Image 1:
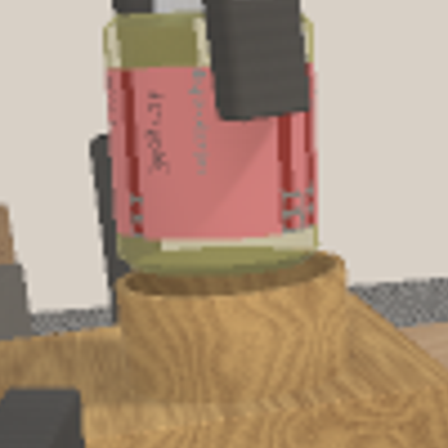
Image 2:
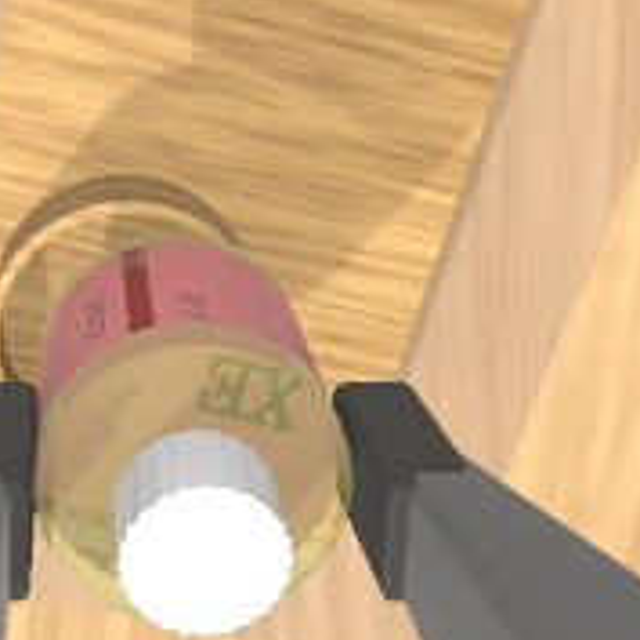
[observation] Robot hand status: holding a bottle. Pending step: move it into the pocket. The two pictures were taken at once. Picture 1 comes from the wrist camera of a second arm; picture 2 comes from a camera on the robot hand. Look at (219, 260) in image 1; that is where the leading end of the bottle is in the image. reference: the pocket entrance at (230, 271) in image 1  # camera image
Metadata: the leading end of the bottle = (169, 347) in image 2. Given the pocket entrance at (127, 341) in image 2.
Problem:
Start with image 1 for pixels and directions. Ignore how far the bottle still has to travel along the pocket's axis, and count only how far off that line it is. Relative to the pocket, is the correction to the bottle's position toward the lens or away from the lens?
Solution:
Toward the lens

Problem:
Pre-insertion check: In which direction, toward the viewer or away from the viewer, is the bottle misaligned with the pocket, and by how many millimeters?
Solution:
Away from the viewer, 5.5 mm

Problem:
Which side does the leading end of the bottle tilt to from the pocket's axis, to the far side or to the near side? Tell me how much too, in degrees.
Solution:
1 degree to the near side

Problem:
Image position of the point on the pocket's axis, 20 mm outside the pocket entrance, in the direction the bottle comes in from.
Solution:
(218, 153)

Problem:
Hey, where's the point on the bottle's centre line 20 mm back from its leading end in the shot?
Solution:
(214, 143)

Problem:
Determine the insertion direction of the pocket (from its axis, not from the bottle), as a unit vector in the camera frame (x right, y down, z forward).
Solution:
[0.09, 0.96, 0.28]

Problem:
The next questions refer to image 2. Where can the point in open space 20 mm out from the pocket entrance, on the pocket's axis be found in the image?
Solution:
(133, 396)

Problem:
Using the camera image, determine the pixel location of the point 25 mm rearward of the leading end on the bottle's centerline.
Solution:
(183, 431)

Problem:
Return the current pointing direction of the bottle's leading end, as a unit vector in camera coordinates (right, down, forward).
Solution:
[0.00, -0.40, 0.91]

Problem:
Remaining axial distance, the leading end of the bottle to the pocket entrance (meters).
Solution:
0.0011 m

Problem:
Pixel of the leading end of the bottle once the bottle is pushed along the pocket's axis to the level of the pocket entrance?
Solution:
(168, 344)

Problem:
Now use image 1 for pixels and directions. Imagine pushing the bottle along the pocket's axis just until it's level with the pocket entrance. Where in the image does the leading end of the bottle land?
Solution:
(220, 266)
